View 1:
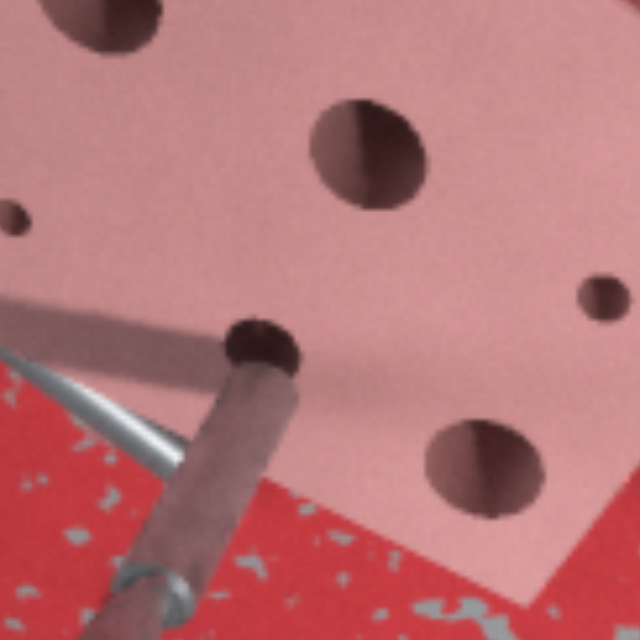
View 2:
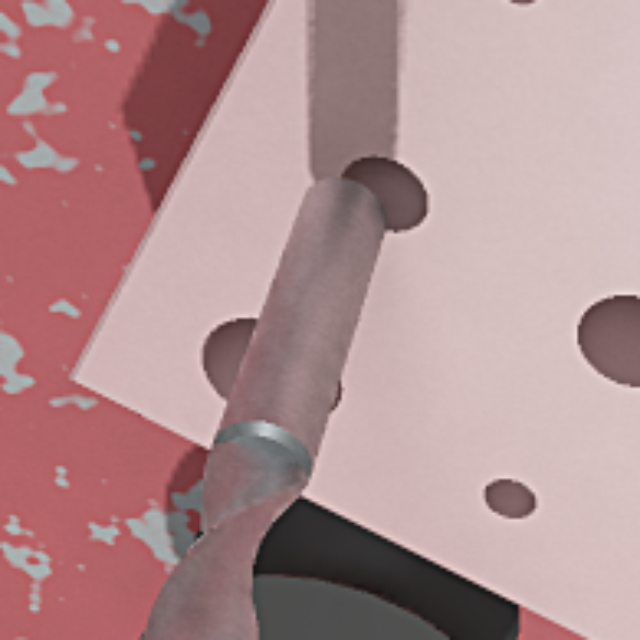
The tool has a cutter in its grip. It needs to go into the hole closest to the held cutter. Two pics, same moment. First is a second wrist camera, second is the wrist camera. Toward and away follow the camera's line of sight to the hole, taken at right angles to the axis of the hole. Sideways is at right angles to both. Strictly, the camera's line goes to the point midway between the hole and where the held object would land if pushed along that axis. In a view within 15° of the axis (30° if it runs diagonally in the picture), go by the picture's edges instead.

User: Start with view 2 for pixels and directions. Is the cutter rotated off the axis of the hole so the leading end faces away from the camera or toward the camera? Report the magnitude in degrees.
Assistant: Away, 4°
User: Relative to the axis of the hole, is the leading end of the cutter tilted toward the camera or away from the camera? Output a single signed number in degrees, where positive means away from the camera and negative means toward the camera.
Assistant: 4
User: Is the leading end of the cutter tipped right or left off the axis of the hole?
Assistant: Left
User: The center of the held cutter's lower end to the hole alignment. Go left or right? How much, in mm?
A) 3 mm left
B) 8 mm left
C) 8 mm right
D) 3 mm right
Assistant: D
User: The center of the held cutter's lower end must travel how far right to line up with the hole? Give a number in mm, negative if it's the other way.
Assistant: 3
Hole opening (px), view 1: (262, 352)
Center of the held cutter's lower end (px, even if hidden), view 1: (265, 389)
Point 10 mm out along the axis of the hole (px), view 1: (245, 397)
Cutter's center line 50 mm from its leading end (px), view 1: (135, 629)
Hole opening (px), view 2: (384, 195)
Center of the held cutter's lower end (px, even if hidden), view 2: (346, 210)
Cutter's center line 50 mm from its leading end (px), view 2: (249, 499)
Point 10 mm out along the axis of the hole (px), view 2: (362, 247)
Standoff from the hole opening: 3 mm
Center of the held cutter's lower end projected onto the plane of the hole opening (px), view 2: (353, 194)
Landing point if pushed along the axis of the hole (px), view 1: (270, 375)
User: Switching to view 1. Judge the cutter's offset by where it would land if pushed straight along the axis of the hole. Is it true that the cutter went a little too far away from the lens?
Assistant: Yes
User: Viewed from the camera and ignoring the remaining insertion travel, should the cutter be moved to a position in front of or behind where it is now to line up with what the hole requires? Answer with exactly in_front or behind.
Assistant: in_front
